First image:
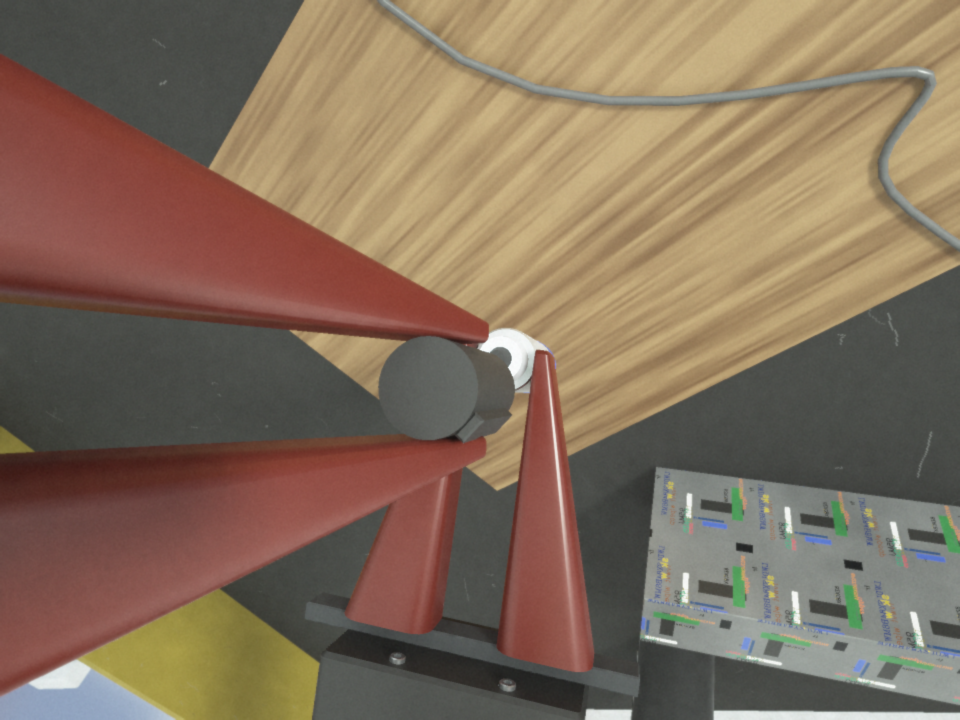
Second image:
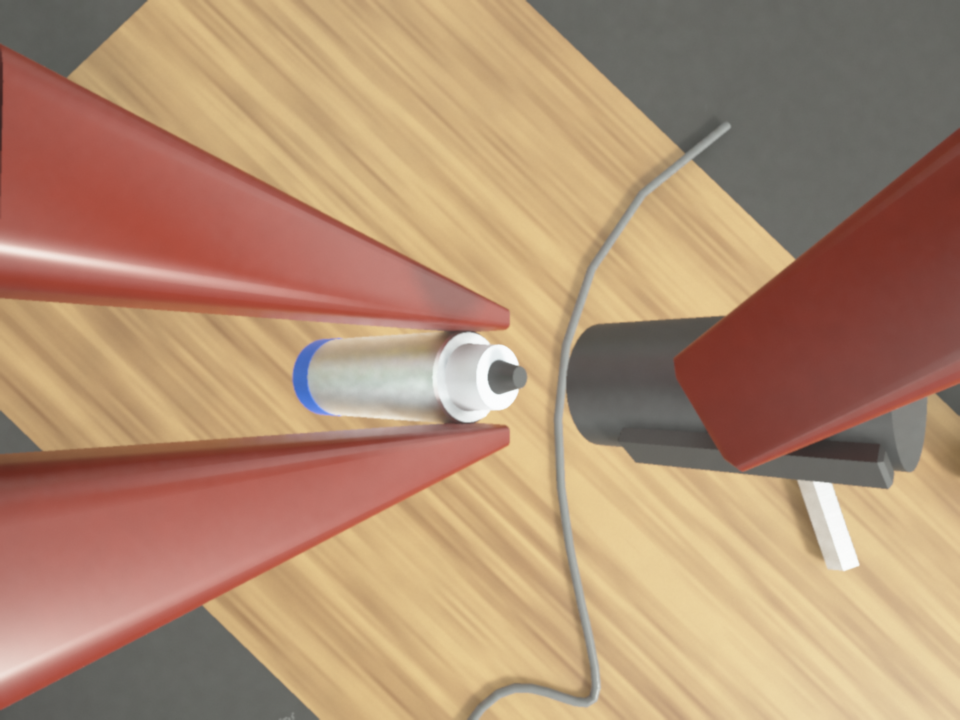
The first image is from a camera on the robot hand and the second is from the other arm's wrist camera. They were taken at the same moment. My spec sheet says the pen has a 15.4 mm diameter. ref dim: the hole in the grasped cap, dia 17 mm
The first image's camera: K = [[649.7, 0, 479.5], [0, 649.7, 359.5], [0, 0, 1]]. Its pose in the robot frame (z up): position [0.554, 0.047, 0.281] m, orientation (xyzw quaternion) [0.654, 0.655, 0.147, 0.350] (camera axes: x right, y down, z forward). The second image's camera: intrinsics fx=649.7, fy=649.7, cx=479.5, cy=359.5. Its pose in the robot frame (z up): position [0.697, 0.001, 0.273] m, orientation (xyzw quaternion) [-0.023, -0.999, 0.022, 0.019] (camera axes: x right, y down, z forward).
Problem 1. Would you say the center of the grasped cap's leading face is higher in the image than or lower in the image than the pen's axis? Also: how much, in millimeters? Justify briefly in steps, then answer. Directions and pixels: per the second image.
Leading end at [601, 384], pen at [520, 377]
Gap along the axis ≈ 26.3 mm
Pushed straight on, it lands at [488, 383]
Its miss has a component of 5.9 px toward the bottom of the picture
Scale that way ≈ 4.91 px/mm
Offset = 5.9 / 4.91 = 1.2 mm
Answer: Lower, 1.2 mm
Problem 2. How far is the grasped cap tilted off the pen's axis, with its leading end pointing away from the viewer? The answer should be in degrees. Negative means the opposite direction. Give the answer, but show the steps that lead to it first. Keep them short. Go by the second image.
Leading end at [601, 384]
10 mm back along its center line: [654, 384]
If it were straight, that would be at [654, 384]
The difference has a component of 0.0 px toward the viewer
At about 3.14 px/mm, that's 0.0 / 3.14 = 0.0 mm
Its tail end leans asin(0.0 / 10) = 0° that way
Answer: 0
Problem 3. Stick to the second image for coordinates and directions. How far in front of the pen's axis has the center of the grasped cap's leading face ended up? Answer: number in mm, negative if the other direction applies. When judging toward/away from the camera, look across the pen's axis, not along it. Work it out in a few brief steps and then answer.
Leading end at [601, 384], pen at [520, 377]
Gap along the axis ≈ 26.3 mm
Pushed straight on, it lands at [488, 383]
Its miss has a component of 31.7 px toward the viewer
Scale that way ≈ 3.27 px/mm
Offset = 31.7 / 3.27 = 9.7 mm
Answer: +9.7
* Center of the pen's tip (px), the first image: [496, 357]
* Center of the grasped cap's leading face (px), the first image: [476, 389]
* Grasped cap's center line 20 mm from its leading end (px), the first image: [458, 388]
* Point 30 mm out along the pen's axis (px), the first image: [474, 351]
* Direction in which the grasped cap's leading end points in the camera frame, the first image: [0.22, 0.05, 0.98]
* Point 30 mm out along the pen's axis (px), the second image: [649, 377]
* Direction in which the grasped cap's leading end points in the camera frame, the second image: [-0.72, 0.02, 0.69]
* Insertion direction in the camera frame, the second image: [-0.72, 0.02, 0.69]
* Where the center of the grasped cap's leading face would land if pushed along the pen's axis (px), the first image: [495, 389]
